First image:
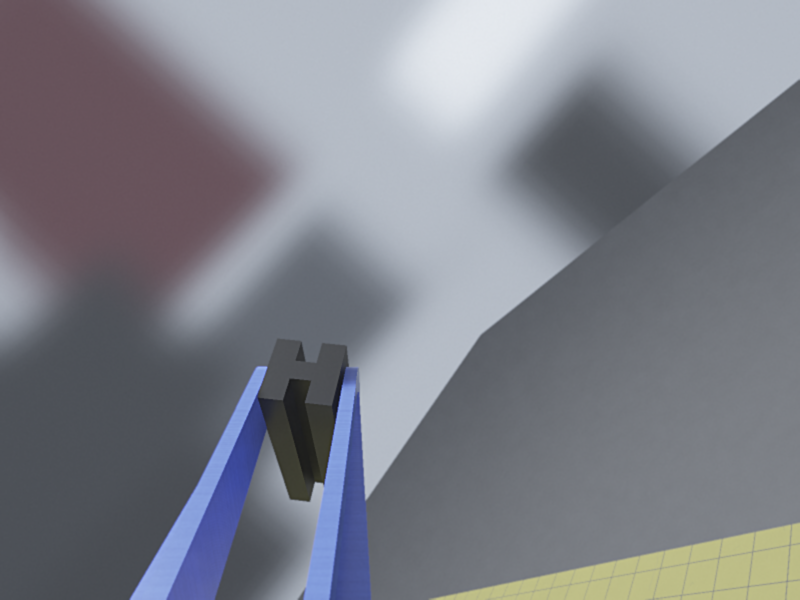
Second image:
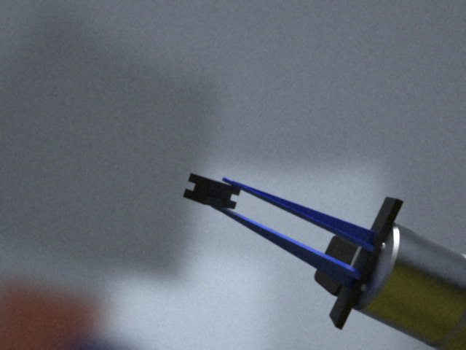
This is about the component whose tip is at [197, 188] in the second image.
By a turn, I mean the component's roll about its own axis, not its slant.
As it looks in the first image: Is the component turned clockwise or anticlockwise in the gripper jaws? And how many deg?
8° clockwise
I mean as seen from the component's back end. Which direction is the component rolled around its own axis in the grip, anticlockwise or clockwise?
Clockwise
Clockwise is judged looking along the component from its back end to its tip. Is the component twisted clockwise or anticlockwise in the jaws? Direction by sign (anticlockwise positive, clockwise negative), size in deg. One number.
-8
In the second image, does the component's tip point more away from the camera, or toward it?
Toward
